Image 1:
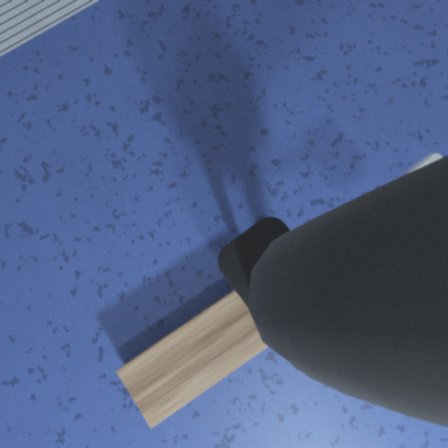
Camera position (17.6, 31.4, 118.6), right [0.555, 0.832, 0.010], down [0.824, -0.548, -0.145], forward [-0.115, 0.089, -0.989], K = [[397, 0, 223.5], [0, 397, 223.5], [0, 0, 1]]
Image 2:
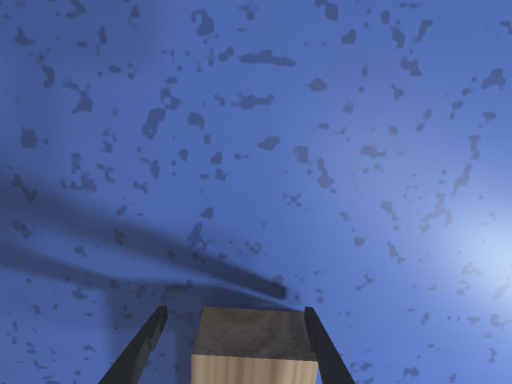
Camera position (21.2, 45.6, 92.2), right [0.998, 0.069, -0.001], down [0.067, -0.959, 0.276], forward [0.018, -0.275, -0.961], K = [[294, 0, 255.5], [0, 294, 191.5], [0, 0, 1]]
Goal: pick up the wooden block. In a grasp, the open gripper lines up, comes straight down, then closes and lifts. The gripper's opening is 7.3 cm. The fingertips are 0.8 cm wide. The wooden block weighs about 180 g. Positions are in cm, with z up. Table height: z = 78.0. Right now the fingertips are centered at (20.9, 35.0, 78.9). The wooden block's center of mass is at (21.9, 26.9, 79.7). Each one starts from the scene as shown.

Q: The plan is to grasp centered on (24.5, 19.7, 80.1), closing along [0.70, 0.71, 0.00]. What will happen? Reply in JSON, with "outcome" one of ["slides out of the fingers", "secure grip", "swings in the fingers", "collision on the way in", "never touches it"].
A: {"outcome": "slides out of the fingers"}

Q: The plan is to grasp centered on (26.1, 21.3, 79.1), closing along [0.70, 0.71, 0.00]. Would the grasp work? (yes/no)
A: no

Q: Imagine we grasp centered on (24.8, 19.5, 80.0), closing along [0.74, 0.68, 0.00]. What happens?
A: It slips out as the fingers close.

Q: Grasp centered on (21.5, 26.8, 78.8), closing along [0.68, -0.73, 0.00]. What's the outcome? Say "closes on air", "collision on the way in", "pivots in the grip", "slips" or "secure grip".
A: collision on the way in

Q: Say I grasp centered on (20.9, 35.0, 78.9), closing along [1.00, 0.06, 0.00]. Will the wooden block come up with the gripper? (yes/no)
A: no

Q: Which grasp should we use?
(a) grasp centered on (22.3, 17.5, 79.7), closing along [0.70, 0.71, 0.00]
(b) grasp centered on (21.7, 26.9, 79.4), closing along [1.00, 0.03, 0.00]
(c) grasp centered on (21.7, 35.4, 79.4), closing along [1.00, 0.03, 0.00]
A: (b)

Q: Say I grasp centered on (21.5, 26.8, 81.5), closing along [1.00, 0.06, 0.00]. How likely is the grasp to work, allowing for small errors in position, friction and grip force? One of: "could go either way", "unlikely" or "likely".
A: could go either way
